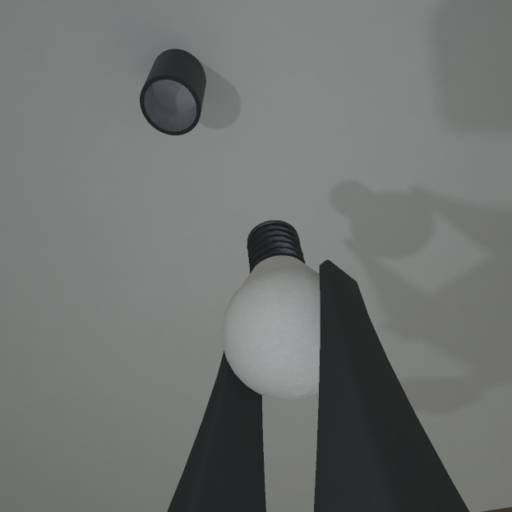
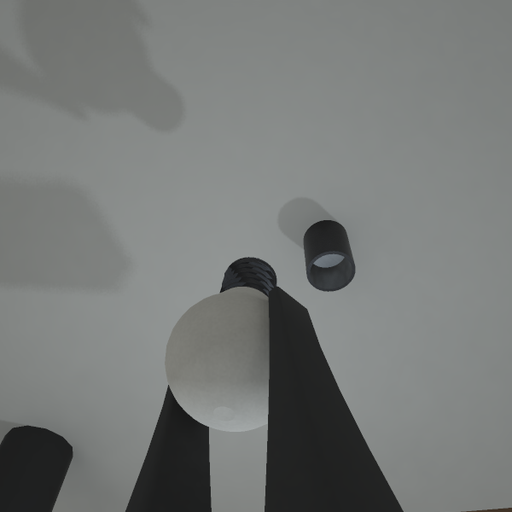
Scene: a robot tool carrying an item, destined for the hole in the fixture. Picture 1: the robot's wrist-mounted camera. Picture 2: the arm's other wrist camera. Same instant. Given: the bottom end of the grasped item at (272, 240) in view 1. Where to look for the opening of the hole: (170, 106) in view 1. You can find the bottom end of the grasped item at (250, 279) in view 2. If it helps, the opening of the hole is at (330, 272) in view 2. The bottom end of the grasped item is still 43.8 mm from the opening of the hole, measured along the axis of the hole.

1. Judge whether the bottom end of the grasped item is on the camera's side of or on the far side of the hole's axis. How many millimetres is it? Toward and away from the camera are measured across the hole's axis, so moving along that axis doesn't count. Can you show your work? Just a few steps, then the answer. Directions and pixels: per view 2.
View 2: leading end at (250, 279), hole at (330, 272)
View 1: leading end at (272, 240), hole at (170, 106)
Let g be the gap along the axis, d the offset away from view 2's camera, and s the offset to the right in view 2
s ≈ -28.6 mm
In view 2 it looks -2.7 mm out along the axis: 0.56 g + 0.82 d + 0.11 s = -2.7
In view 1 it looks 24.5 mm out along the axis: 0.41 g - 0.74 d + 0.53 s = 24.5
Solving: g = 43.8 mm, d = -29.3 mm
Final answer: 29.3 mm to the camera's side
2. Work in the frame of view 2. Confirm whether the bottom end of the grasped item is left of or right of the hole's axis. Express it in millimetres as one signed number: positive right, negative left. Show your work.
Leading end at (250, 279), hole at (330, 272)
Gap along the axis ≈ 43.8 mm
Pushed straight in, it lands at (255, 215)
Its miss has a component of 71.3 px left
Scale that way ≈ 2.49 px/mm
Offset = 71.3 / 2.49 = 28.6 mm
Final answer: -28.6
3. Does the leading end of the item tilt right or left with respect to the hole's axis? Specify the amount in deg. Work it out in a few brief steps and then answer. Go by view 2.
Leading end at (250, 279)
50 mm back along its center line: (227, 398)
If it were straight, that would be at (242, 403)
The difference has a component of 14.4 px left
At about 4.32 px/mm, that's 14.4 / 4.32 = 3.3 mm
Its back end leans asin(3.3 / 50) = 4° that way, so its leading end points right
Final answer: 4 degrees right
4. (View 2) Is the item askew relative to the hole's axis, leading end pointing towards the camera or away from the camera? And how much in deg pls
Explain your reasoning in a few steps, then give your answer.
If it were straight, the item would be seen about 34° from end-on
It's seen about 33° from end-on
Its back end leans 34 - 33 = 1° towards the camera, so its leading end points away from the camera
Final answer: 1 degree away
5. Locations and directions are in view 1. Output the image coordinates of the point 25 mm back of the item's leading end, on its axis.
(282, 297)
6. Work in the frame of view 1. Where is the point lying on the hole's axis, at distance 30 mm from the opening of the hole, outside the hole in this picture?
(157, 148)
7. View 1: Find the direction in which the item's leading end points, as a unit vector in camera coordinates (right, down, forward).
[-0.13, -0.74, 0.66]
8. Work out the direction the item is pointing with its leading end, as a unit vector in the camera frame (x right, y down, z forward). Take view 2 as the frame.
[0.13, -0.63, 0.76]
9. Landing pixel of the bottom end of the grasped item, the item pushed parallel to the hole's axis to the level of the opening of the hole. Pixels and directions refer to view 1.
(268, 169)
